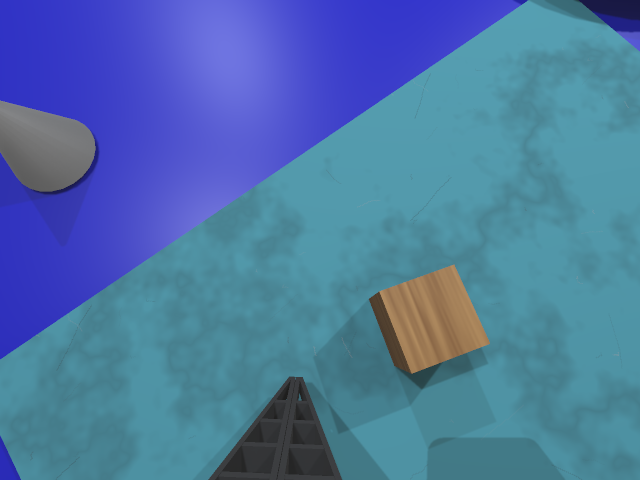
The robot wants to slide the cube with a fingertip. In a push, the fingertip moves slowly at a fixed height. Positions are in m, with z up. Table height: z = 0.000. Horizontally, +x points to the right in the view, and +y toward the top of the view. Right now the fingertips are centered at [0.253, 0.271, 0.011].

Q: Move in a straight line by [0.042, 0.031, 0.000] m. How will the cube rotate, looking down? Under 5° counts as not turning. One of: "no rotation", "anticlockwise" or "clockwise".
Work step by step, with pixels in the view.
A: The push goes from [295, 382] to [392, 308].
In the view, it goes mostly right.
The center of mass is at [422, 318]. Projected to the push's height, it's at [418, 319].
The push's line passes above the center of mass.
Pushing right, above the center of mass, turns it clockwise.
Answer: clockwise

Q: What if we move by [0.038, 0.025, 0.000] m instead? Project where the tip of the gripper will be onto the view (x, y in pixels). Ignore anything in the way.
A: [382, 320]
